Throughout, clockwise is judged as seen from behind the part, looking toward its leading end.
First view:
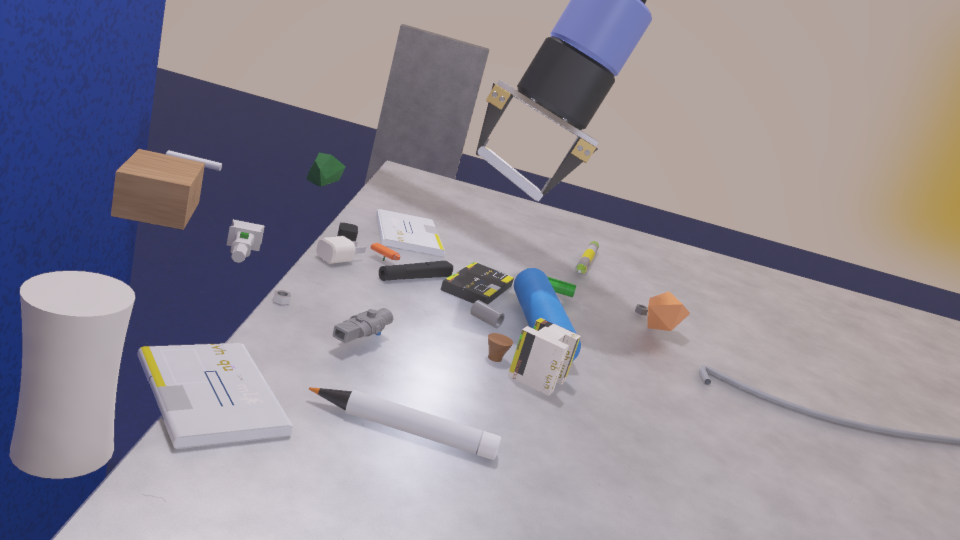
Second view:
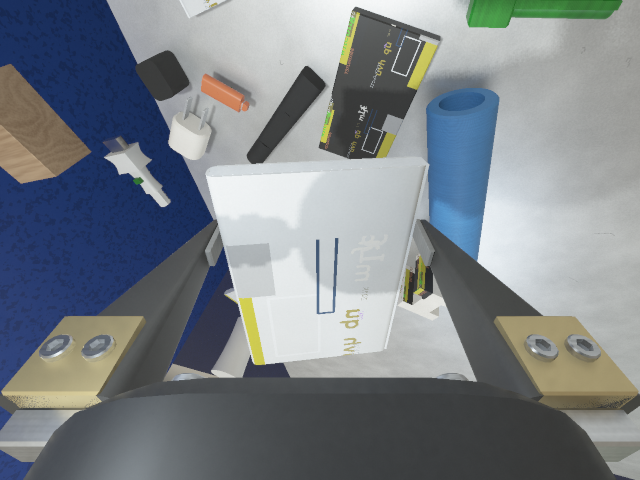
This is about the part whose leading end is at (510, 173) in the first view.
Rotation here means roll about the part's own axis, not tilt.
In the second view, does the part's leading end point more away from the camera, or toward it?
away
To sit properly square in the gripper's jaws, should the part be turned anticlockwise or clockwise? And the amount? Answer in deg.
clockwise, 7°
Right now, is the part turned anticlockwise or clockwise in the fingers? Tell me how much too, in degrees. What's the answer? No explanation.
anticlockwise, 7°
